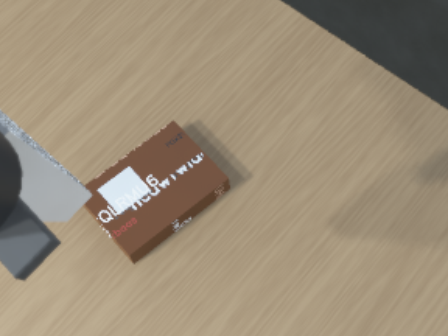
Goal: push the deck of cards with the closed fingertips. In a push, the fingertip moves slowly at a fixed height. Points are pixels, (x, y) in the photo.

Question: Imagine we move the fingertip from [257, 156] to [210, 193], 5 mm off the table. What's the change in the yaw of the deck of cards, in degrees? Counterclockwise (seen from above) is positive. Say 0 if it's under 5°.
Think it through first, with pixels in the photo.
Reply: In the photo, it goes mostly left.
The center of mass is at [154, 190].
The push's line passes below the center of mass.
Pushing left, below the center of mass, turns it clockwise.
Answer: -14
